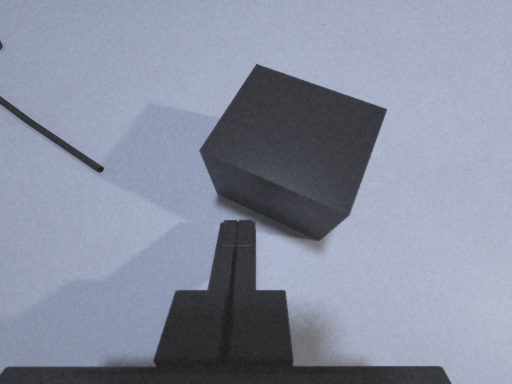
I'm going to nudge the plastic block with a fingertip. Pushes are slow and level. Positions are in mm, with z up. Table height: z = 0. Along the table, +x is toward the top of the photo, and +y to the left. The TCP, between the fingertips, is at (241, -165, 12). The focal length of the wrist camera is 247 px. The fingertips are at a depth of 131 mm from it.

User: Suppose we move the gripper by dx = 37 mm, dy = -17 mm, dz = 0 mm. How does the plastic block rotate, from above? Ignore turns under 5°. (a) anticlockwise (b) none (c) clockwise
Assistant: c

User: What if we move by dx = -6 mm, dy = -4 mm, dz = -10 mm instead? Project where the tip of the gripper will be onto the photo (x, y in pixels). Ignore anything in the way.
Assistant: (247, 249)

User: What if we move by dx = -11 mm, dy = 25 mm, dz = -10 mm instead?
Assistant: (195, 258)
